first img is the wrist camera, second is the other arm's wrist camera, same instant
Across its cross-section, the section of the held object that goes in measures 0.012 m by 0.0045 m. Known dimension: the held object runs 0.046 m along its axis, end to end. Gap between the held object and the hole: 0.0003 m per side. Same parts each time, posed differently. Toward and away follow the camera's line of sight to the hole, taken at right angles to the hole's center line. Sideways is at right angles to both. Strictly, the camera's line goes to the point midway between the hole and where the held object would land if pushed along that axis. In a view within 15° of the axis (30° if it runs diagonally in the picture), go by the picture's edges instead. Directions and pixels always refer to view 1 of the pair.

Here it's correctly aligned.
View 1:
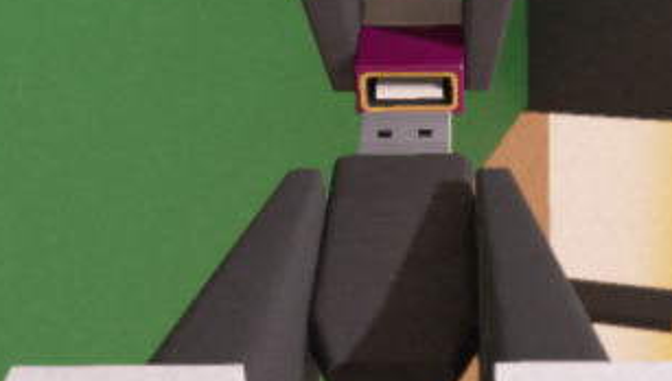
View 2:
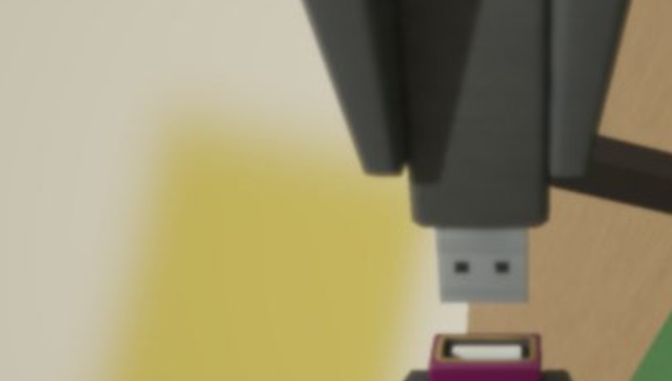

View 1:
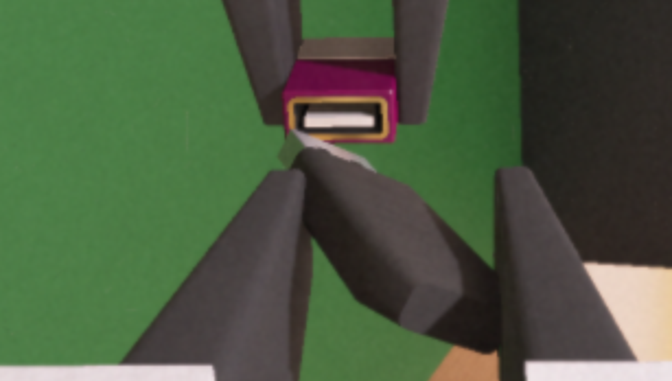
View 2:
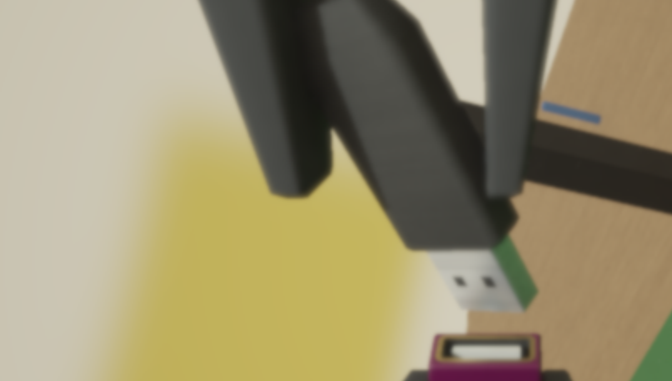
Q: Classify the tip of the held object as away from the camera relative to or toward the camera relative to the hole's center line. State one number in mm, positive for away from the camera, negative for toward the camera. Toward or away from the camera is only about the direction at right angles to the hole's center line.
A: +4

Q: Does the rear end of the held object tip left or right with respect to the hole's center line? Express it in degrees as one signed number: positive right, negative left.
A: +22
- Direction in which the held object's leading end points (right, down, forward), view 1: [-0.39, -0.25, 0.88]
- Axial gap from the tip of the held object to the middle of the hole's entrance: 6 mm

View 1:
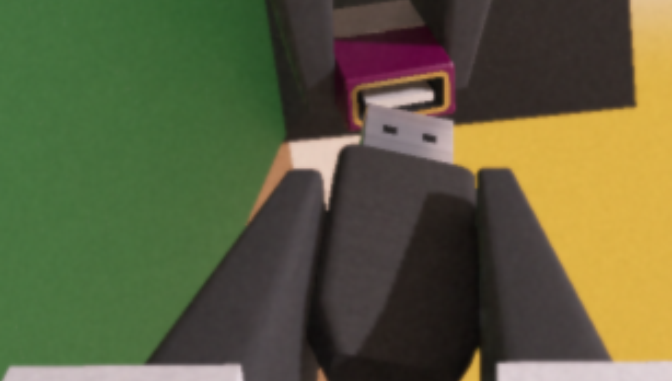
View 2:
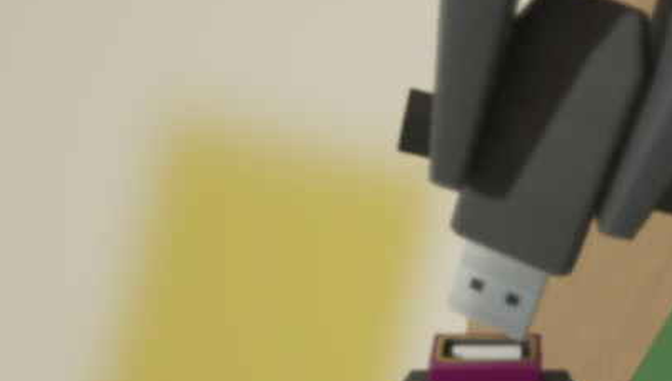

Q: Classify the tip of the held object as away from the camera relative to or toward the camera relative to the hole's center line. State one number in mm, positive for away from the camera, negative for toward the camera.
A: +2

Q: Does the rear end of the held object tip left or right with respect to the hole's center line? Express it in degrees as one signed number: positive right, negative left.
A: -17
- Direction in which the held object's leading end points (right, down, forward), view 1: [0.00, -0.48, 0.88]
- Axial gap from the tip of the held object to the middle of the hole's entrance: 4 mm

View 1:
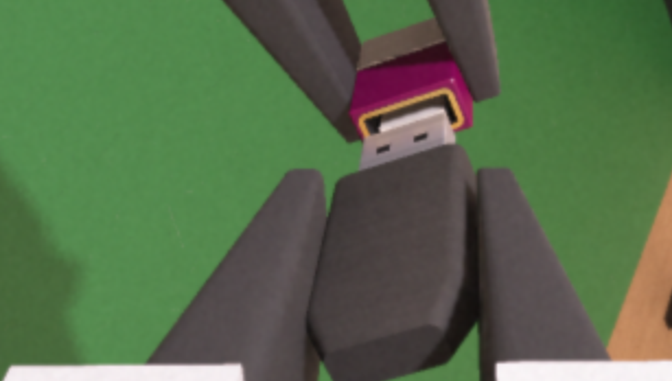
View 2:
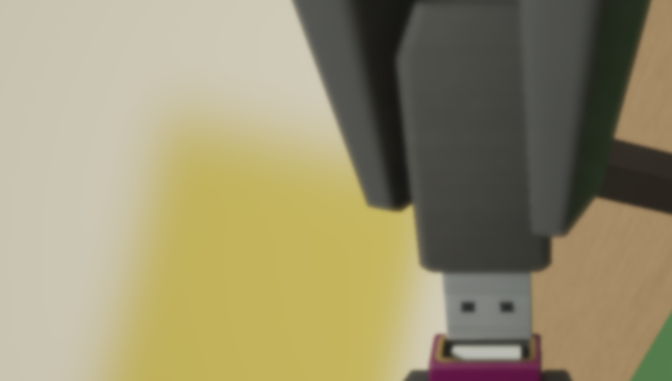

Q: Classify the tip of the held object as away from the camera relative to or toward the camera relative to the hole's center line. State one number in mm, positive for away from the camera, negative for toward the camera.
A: +1

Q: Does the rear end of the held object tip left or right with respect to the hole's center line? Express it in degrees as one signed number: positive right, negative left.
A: -1
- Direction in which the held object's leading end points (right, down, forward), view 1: [0.02, -0.39, 0.92]
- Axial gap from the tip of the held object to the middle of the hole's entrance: 2 mm

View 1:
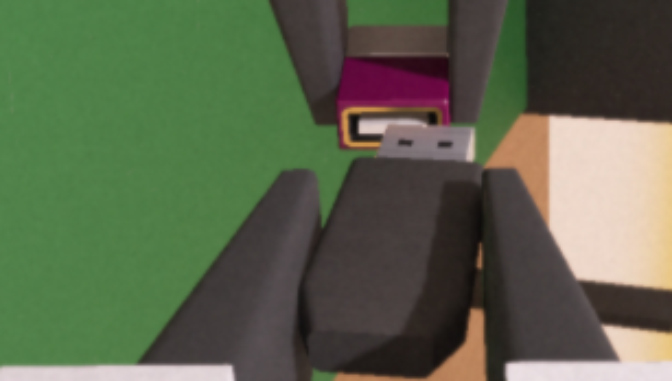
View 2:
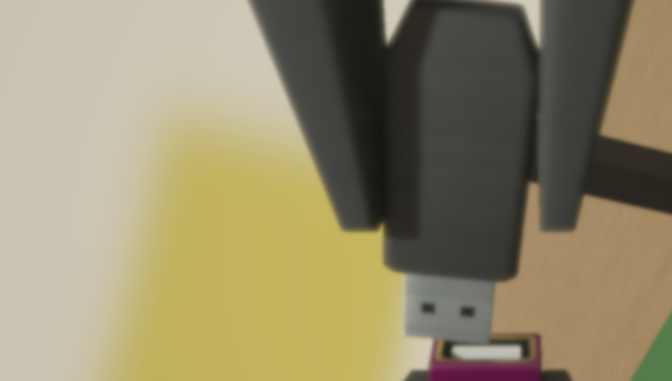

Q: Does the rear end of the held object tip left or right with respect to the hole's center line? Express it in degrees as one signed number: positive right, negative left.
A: -7
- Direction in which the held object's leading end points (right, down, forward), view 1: [0.12, -0.37, 0.92]
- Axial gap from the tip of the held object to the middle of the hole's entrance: 3 mm

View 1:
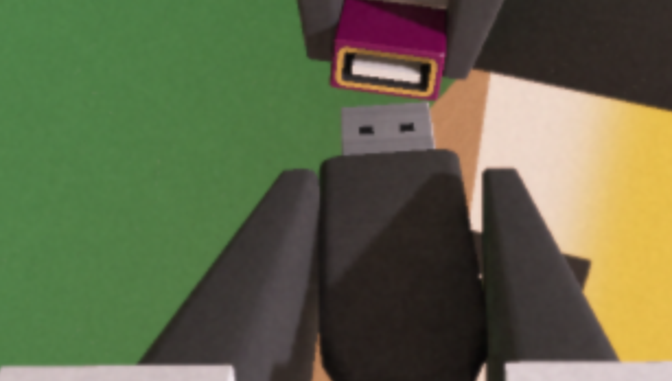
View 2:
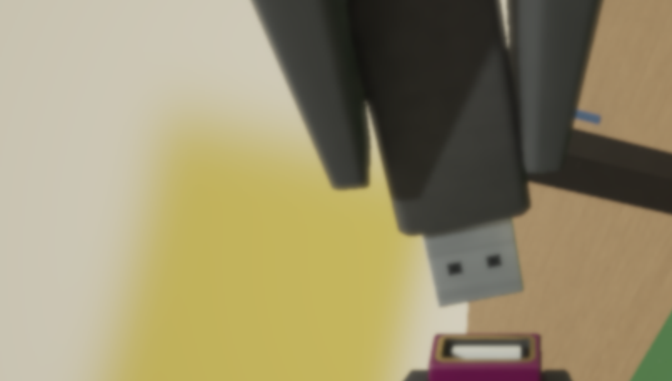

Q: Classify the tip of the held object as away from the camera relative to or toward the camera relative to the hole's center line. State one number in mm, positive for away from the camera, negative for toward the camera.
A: +2

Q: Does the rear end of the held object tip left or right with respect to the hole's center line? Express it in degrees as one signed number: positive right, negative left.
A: +8
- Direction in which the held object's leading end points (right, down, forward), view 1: [-0.10, -0.54, 0.84]
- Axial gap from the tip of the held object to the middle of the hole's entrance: 8 mm
